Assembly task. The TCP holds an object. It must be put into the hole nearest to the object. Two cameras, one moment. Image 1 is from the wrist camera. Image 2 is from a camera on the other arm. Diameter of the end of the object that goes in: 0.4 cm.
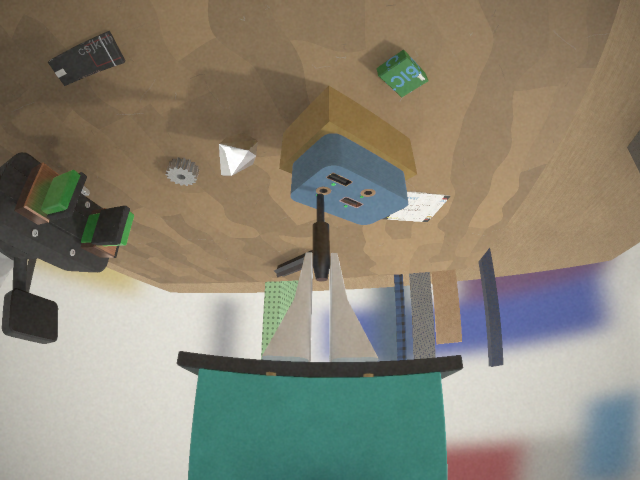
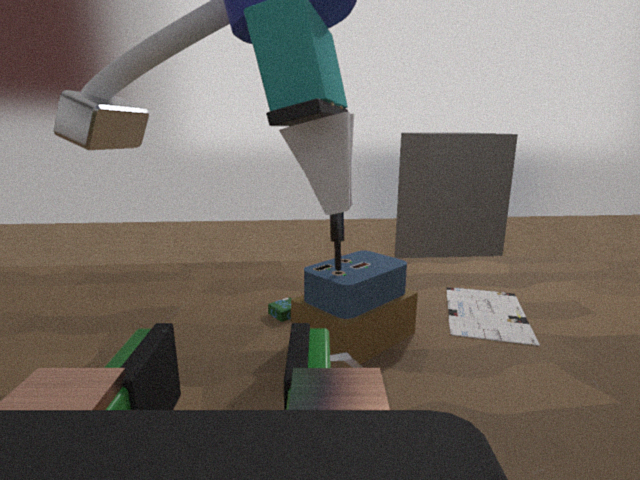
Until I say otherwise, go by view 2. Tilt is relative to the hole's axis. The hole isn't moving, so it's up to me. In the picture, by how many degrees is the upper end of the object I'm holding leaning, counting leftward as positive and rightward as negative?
2°

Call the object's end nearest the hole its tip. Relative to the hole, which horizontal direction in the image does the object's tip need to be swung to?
Left

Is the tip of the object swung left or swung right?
It's swung right.

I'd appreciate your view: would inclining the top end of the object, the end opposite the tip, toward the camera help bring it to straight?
Yes

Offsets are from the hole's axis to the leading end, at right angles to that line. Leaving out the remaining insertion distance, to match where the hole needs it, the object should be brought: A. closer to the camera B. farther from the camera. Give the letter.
B

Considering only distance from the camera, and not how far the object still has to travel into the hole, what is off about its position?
It is too close to the camera

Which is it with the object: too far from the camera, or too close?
Too close to the camera, 1.7 mm.
